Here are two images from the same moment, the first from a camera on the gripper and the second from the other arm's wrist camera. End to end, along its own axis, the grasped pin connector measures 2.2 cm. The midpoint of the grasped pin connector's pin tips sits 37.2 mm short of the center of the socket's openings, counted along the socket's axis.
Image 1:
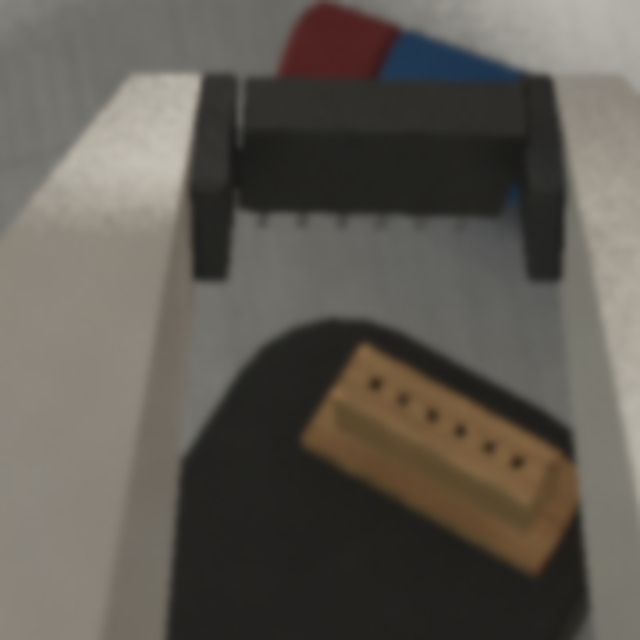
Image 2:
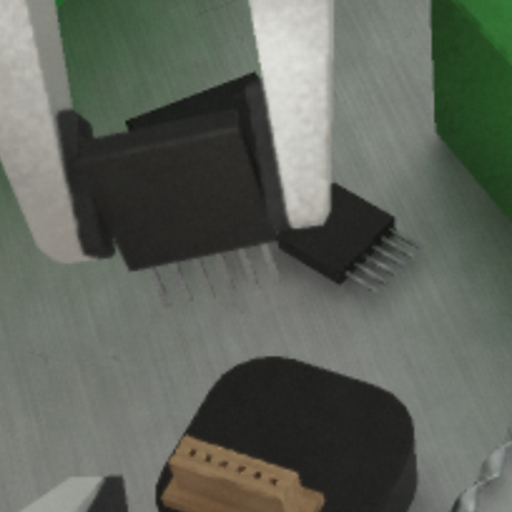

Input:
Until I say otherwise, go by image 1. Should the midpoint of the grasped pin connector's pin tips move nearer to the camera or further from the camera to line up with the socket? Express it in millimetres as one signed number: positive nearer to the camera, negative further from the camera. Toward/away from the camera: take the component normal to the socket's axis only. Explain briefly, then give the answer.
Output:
Image 1: lower end at (360, 223), socket at (446, 422)
Image 2: lower end at (222, 294), socket at (232, 466)
Let g be the gap along the axis, d the offset away from image 1's camera, and s the offset to the right in image 1
s ≈ -5.4 mm
In image 1 it looks 12.8 mm out along the axis: 0.33 g + 0.94 d + 0.04 s = 12.8
In image 2 it looks 18.8 mm out along the axis: 0.55 g - 0.83 d + 0.13 s = 18.8
Solving: g = 36.8 mm, d = 0.9 mm
So: 0.9
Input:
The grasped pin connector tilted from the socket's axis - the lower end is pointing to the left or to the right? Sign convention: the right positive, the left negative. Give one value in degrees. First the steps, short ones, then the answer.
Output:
Lower end at (360, 223)
20 mm back along its center line: (385, 120)
If it were straight, that would be at (348, 86)
The difference has a component of 34.8 px to the right
At about 17.37 px/mm, that's 34.8 / 17.37 = 2.0 mm
Its top leans asin(2.0 / 20) = 6° that way, so its lower end points to the left
So: -6
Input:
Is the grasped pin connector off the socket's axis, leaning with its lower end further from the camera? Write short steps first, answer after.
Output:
Lower end at (360, 223)
20 mm back along its center line: (385, 120)
If it were straight, that would be at (348, 86)
The difference has a component of 34.5 px nearer to the camera
At about 15.6 px/mm, that's 34.5 / 15.6 = 2.2 mm
Its top leans asin(2.2 / 20) = 6° that way, so its lower end points further from the camera
So: Yes
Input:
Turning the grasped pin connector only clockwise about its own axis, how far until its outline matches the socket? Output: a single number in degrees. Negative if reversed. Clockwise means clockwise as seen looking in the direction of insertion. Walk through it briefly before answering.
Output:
Across its lower end, its midline runs from (256, 221) to (463, 226)
Matched to the socket, that would run from (271, 170) to (449, 277)
So it's rolled about 31° anticlockwise
So: 31
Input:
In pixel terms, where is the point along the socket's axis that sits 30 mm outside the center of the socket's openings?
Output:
(444, 275)
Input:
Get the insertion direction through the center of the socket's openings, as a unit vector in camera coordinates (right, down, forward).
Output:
[0.03, 0.43, 0.90]
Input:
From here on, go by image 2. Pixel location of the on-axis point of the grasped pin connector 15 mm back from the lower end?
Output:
(180, 191)
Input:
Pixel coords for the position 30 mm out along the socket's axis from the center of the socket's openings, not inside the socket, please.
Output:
(187, 334)
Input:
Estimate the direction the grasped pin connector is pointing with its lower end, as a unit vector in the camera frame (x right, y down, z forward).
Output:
[0.13, 0.57, 0.81]
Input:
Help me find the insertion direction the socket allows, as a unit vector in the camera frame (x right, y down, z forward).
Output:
[0.01, 0.50, 0.87]
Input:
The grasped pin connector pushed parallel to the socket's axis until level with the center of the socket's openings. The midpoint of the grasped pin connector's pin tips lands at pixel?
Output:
(271, 465)
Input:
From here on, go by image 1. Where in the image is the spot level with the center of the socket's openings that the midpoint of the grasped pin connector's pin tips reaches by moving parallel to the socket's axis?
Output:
(376, 413)
